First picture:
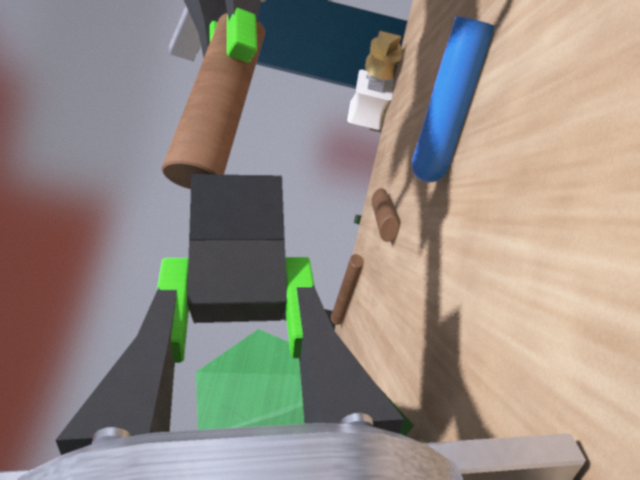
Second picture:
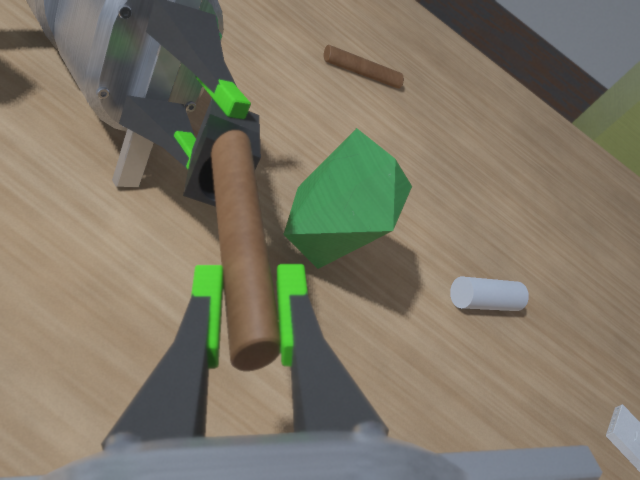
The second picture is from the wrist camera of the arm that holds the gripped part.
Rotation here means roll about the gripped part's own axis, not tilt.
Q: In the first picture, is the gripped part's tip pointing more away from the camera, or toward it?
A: Toward
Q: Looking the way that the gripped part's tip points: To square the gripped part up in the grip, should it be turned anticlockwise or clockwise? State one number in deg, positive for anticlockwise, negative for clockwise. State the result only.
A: 19
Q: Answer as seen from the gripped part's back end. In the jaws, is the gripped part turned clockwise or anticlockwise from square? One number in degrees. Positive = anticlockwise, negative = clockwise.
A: -19
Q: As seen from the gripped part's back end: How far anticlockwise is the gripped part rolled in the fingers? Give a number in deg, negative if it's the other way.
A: -19
